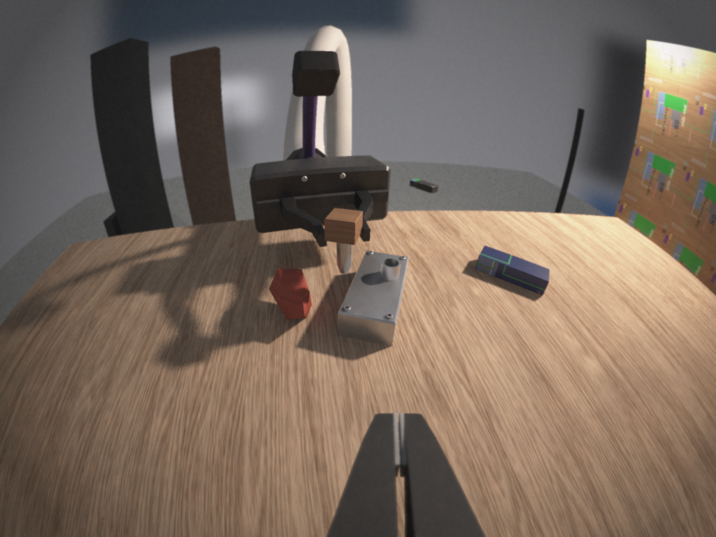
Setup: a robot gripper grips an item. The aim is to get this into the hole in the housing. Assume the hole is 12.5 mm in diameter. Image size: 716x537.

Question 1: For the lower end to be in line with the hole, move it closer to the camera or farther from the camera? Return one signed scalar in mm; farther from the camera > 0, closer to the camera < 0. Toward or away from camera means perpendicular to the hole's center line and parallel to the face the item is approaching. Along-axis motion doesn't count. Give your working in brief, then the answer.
Lower end at [344, 271], hole at [391, 262]
Gap along the axis ≈ 7.0 mm
Pushed straight in, it lands at [344, 278]
Its miss has a component of 18.9 px closer to the camera
Scale that way ≈ 0.72 px/mm
Offset = 18.9 / 0.72 = 26.2 mm
Final answer: 26.2
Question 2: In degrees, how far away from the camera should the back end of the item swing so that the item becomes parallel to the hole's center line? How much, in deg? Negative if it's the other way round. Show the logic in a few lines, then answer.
Lower end at [344, 271]
30 mm back along its center line: [344, 234]
If it were straight, that would be at [344, 234]
The difference has a component of 0.0 px closer to the camera
At about 0.69 px/mm, that's 0.0 / 0.69 = 0.0 mm
Its back end leans asin(0.0 / 30) = 0° that way
Final answer: 0
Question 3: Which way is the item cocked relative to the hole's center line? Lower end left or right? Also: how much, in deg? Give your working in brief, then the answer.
Lower end at [344, 271]
30 mm back along its center line: [344, 234]
If it were straight, that would be at [344, 234]
The difference has a component of 0.1 px left
At about 1.47 px/mm, that's 0.1 / 1.47 = 0.1 mm
Its back end leans asin(0.1 / 30) = 0° that way
Final answer: 0°
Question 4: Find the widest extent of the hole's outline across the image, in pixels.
15 px
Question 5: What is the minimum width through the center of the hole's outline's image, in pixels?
8 px
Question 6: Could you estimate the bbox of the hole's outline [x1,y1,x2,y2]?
[383, 258, 398, 266]
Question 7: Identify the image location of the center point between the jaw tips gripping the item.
[345, 238]
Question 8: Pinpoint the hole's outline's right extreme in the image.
[398, 263]
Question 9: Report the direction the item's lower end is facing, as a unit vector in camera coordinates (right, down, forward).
[-0.03, 0.83, 0.56]
